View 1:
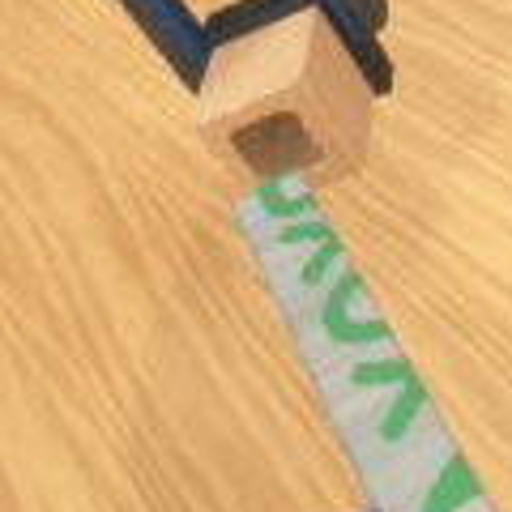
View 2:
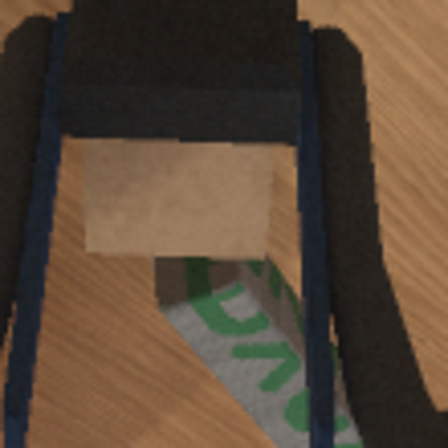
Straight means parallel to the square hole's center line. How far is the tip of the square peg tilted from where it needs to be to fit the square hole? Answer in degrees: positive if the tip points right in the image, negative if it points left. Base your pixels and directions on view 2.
-25°
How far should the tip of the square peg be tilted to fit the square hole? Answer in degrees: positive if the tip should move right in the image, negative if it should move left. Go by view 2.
+25°
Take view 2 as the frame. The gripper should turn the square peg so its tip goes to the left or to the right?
So the tip goes to the right.
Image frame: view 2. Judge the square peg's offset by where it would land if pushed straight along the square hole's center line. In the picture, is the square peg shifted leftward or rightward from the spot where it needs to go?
It's shifted rightward.
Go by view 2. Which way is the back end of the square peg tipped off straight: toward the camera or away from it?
The back end is tipped away from the camera.
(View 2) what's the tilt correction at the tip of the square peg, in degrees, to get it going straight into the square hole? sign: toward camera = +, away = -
-6°
